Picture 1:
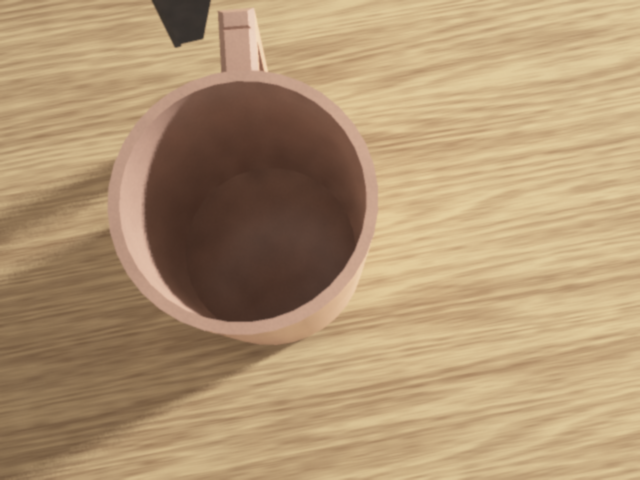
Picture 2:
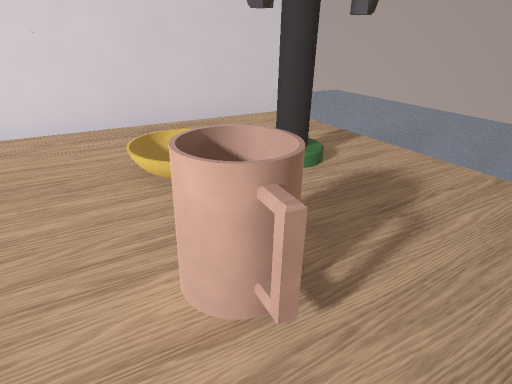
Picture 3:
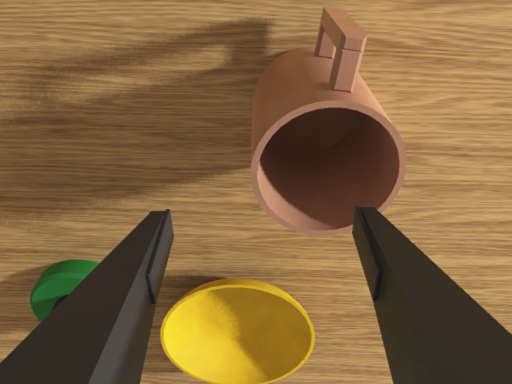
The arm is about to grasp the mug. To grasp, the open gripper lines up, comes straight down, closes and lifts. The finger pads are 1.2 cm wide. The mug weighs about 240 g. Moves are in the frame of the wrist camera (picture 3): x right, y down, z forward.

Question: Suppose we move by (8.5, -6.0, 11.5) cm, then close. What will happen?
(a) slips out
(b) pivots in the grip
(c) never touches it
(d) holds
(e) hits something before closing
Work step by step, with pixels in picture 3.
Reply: Open fingertips: (344, 112) and (447, 110)
Their height above the table: 4.0 cm
Way in: clear.
The fingers overlap it by 6.1 cm from their tips.
Width at the pads: 0.4 cm
Once gripped, the pads press on it head-on.
Weight: about 240 g
Center of mass: (317, 119), 3.6 cm horizontally from the middle of where it's gripped
The pads can hold that.
Answer: d

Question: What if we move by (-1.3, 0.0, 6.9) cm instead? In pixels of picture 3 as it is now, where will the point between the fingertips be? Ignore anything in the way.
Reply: (236, 211)

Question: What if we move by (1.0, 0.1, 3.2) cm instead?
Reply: (283, 219)

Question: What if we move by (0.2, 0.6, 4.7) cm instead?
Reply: (265, 226)

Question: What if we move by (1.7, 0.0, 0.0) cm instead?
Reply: (309, 220)

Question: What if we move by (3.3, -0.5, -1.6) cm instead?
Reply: (368, 207)

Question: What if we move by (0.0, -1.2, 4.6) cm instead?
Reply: (261, 188)
